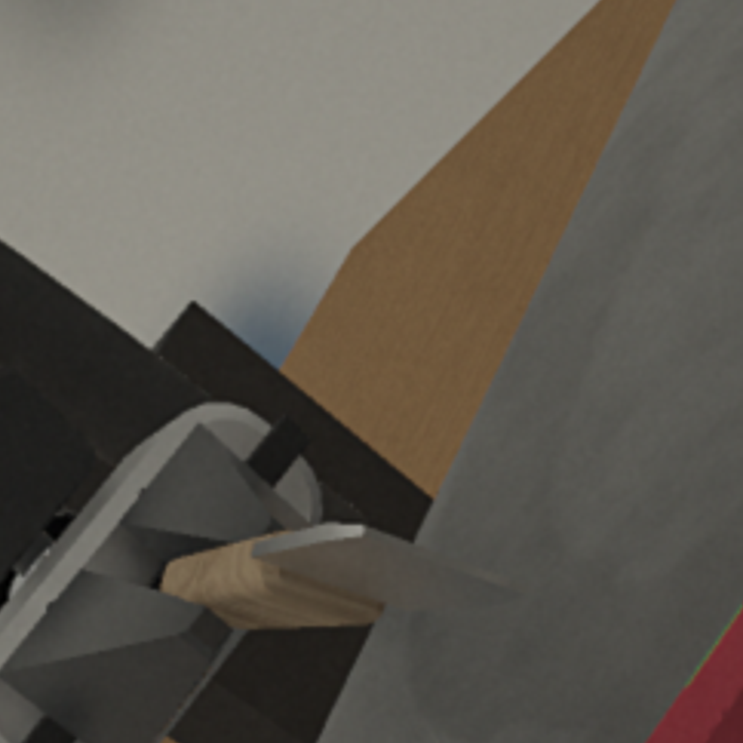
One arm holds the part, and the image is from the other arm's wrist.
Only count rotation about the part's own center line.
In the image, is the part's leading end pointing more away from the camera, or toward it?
toward
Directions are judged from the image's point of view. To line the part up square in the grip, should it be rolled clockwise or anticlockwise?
clockwise
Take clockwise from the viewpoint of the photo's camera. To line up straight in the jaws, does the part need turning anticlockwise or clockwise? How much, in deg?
clockwise, 23°
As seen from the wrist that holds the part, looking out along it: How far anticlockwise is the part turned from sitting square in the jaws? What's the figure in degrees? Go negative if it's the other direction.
-23
